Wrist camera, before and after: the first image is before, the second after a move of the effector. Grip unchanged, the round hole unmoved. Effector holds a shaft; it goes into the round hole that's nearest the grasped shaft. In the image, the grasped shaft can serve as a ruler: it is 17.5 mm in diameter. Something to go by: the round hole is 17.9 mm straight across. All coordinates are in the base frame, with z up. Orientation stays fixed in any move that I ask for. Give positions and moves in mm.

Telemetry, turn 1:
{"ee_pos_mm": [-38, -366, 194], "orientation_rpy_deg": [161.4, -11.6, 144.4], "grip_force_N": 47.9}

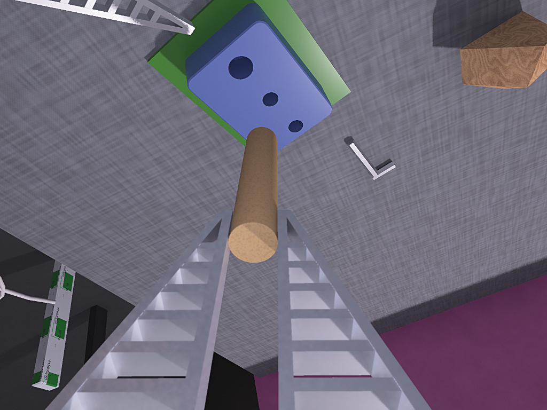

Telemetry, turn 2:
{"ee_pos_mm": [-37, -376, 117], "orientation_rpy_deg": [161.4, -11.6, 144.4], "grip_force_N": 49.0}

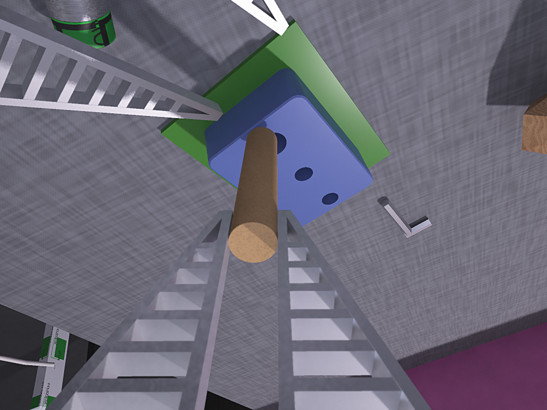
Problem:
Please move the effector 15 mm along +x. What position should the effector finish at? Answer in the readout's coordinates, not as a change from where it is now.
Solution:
[-22, -376, 117]
